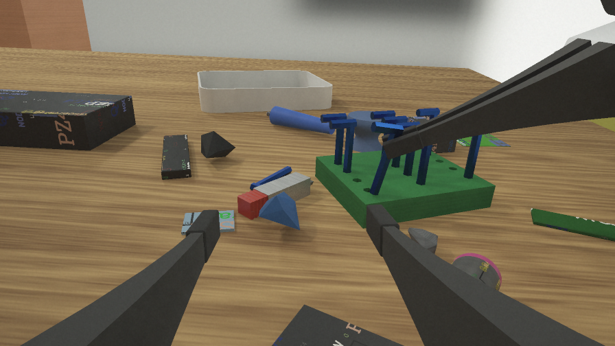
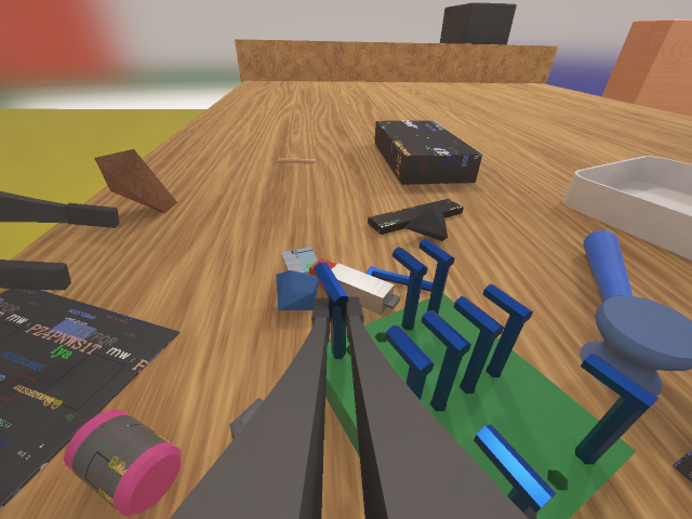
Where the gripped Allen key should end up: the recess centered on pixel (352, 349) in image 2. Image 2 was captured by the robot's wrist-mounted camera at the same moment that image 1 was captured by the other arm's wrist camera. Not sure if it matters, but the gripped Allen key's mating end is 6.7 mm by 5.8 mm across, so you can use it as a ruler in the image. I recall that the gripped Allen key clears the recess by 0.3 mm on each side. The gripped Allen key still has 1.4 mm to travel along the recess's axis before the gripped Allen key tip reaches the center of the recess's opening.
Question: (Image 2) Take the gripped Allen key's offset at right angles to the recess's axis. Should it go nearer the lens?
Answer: No
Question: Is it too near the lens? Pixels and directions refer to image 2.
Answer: Yes
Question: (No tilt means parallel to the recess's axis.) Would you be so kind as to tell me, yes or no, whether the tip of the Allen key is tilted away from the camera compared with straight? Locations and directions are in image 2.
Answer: Yes
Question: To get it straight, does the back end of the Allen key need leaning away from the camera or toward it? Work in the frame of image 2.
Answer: Away from the camera
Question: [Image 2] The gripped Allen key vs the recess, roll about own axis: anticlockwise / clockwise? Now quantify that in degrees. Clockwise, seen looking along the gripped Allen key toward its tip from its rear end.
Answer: Clockwise, 3°
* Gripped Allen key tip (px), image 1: (373, 193)
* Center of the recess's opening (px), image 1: (368, 190)
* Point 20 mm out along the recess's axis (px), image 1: (371, 162)
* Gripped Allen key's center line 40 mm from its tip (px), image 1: (393, 138)
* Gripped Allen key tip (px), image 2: (338, 353)
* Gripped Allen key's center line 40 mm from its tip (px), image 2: (337, 304)
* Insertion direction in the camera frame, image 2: [-0.02, 0.81, 0.58]
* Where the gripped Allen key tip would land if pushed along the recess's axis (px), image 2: (338, 355)
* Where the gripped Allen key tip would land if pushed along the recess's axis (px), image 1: (373, 195)
